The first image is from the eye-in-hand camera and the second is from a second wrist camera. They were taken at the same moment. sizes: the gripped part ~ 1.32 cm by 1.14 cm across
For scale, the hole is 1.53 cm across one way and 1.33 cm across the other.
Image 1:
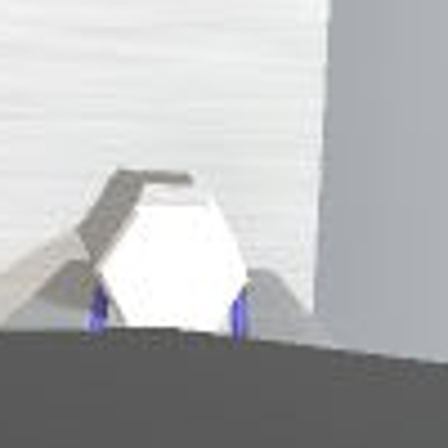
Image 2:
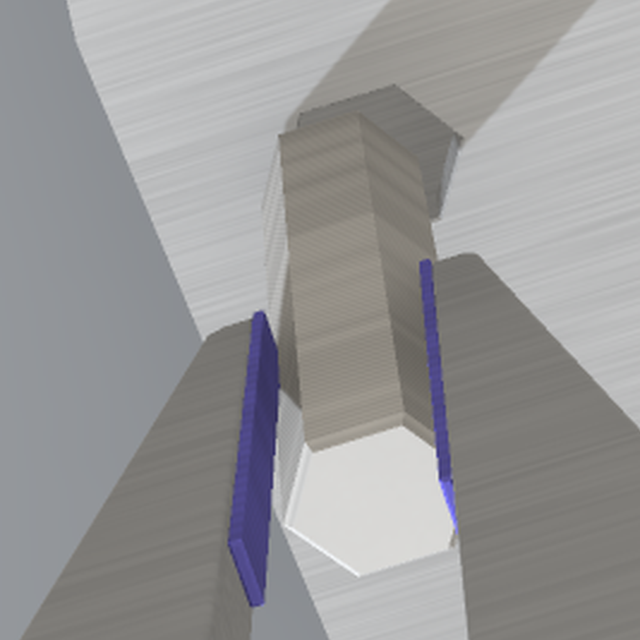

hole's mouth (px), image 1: [148, 233]
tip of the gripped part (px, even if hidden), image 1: [173, 237]
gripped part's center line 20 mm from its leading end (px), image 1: [172, 253]
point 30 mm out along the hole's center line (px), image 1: [142, 245]
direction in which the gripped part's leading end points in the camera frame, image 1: [0.02, -0.02, 1.00]
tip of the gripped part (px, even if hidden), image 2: [338, 177]
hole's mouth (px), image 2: [372, 167]
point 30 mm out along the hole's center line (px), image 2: [411, 402]
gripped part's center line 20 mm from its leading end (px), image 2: [357, 317]
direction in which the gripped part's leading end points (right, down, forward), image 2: [-0.08, -0.39, 0.92]
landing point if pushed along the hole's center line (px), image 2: [338, 174]
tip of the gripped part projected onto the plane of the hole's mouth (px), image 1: [173, 237]
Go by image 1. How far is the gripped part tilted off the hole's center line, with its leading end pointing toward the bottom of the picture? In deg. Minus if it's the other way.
-2
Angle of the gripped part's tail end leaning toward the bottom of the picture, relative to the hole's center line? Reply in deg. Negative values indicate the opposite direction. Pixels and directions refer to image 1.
2
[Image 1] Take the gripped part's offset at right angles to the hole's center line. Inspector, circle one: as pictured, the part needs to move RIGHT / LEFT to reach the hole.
Left
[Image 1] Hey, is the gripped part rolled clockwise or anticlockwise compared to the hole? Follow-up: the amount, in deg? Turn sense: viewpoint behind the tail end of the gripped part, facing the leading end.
0°
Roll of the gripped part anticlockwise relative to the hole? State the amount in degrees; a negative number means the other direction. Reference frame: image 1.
0
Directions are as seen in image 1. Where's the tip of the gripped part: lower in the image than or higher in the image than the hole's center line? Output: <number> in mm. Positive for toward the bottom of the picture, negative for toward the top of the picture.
0.4
